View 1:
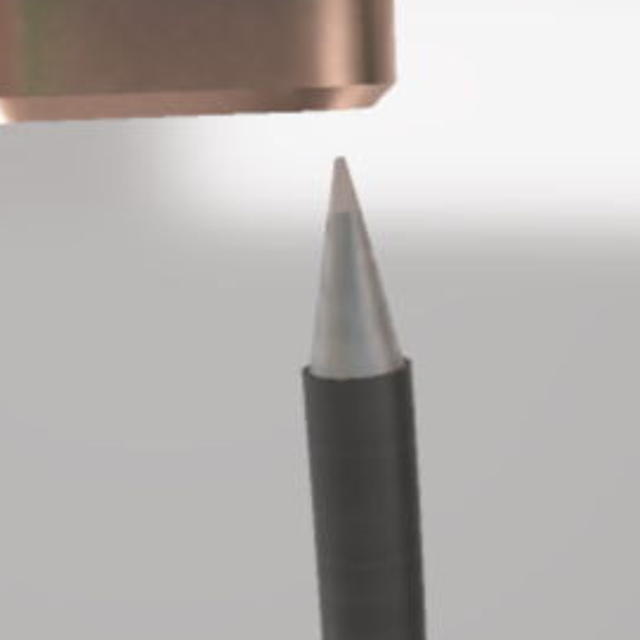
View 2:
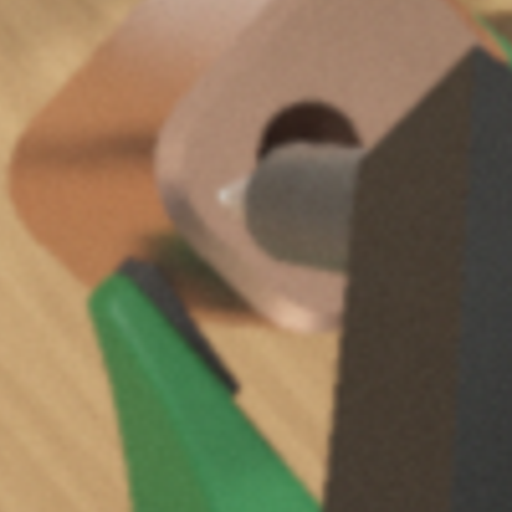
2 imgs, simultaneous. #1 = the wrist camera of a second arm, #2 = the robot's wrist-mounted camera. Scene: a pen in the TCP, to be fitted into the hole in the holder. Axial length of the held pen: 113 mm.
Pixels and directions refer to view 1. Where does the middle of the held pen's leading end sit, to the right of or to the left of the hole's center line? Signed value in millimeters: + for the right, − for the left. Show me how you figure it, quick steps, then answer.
Leading end at (339, 156), hole at (229, 107)
Gap along the axis ≈ 3.9 mm
Pushed straight in, it lands at (338, 101)
Its miss has a component of 108.4 px to the right
Scale that way ≈ 14.33 px/mm
Offset = 108.4 / 14.33 = 7.6 mm
Final answer: 7.6

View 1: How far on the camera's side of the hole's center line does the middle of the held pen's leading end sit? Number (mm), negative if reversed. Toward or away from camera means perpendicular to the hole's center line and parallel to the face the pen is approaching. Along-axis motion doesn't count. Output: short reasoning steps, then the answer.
View 1: leading end at (339, 156), hole at (229, 107)
View 2: leading end at (224, 194), hole at (311, 157)
Let g be the gap along the axis, d the offset away from view 1's camera, and s the offset to the right in view 1
s ≈ 7.6 mm
In view 1 it looks 3.7 mm out along the axis: 1.0 g - 0.04 d = 3.7
In view 2 it looks 2.2 mm across the axis (down is positive): -0.7 d + 0.71 s = 2.2
Solving: g = 3.9 mm, d = 4.6 mm
Final answer: -4.6
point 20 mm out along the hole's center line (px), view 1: (238, 393)
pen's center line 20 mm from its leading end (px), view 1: (361, 426)
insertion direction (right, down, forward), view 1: [-0.04, -1.00, -0.07]
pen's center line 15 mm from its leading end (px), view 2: (298, 204)
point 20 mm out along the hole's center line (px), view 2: (422, 149)
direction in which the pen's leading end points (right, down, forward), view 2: [-0.45, -0.03, 0.89]
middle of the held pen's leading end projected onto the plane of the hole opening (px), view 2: (206, 195)

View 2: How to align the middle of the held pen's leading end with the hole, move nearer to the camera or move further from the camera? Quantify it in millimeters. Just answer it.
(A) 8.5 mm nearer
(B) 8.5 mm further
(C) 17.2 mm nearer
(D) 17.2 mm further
B
